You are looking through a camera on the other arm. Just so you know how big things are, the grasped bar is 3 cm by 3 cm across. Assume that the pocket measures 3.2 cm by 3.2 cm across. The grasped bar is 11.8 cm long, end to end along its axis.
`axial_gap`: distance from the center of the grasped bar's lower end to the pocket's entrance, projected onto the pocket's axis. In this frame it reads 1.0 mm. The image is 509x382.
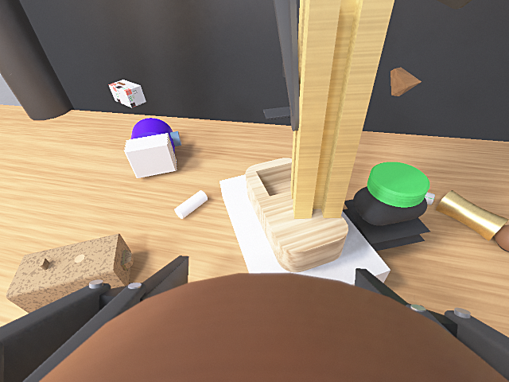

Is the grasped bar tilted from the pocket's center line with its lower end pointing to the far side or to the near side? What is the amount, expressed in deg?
0°
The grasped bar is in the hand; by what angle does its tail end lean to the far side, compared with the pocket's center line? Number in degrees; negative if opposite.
0
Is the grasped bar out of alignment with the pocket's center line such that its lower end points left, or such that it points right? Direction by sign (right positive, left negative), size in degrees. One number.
0
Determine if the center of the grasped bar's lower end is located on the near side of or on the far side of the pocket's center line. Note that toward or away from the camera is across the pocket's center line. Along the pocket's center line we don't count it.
Near side
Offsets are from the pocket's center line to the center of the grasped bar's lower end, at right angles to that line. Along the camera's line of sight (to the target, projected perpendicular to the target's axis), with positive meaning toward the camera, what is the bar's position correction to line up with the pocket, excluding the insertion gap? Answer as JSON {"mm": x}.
{"mm": -25.2}
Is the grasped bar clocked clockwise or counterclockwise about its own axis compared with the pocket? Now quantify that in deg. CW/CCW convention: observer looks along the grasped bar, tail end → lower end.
Clockwise, 19°
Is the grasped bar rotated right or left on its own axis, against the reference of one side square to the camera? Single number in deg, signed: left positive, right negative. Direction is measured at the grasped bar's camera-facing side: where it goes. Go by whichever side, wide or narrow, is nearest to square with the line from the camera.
-14
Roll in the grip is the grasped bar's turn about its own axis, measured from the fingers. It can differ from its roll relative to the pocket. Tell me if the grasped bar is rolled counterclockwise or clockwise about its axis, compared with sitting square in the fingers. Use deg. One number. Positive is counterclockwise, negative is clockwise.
-5
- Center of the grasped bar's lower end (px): [313, 202]
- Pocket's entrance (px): [281, 178]
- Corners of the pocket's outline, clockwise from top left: [255, 171], [291, 162], [309, 185], [269, 196]
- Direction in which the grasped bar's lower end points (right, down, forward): [0.05, 0.74, 0.67]
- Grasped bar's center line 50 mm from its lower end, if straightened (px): [322, 139]
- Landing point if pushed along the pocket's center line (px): [313, 203]
